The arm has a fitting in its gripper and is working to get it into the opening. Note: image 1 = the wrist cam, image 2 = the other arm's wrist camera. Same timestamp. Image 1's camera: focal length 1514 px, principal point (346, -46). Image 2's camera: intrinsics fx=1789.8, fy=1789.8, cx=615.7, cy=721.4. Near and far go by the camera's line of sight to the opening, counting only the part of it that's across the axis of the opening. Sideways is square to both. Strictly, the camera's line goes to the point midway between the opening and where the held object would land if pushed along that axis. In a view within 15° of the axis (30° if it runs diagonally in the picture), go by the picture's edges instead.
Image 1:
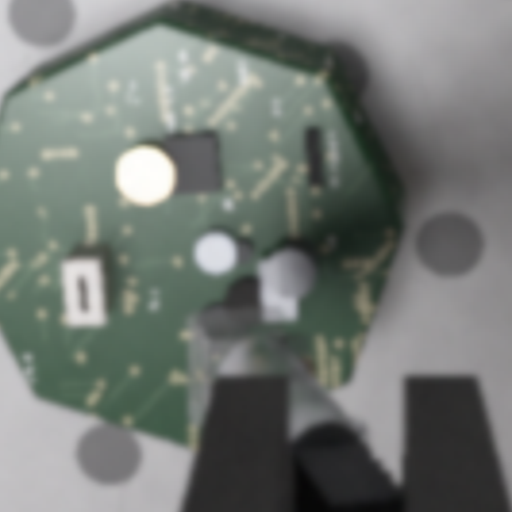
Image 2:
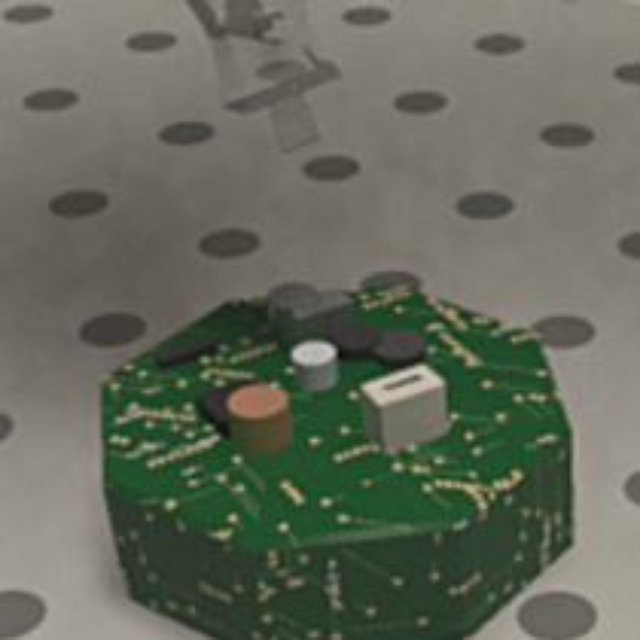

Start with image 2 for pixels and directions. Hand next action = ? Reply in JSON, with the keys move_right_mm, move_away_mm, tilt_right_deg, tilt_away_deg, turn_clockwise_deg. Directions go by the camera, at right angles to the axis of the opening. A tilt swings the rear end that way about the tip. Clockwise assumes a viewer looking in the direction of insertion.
{"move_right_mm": 10.1, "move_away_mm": -21.2, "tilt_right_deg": 14, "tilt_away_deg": -12, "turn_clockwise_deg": -4}
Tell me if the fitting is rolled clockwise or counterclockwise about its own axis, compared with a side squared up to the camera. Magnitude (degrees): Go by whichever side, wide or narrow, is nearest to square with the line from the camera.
Can't tell exactly from this view: somewhere between 11.0 degrees clockwise and 21.0 degrees counterclockwise. I'd look again from closer, or from another side.
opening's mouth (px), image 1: (83, 293)
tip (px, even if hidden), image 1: (226, 351)
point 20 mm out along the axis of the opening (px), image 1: (50, 349)
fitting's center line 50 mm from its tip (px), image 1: (315, 474)
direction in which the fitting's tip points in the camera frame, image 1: [-0.25, 0.02, 0.97]
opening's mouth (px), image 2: (402, 382)
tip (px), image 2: (301, 145)
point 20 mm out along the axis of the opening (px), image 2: (391, 242)
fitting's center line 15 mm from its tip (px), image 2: (258, 28)
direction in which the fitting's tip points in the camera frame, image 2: [0.27, 0.81, 0.52]
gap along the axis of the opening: 24 mm
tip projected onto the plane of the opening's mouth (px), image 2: (319, 306)
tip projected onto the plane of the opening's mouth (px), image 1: (246, 285)
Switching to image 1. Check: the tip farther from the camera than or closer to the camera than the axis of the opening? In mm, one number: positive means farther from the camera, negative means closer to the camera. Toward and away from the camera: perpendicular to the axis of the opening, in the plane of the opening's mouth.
-11
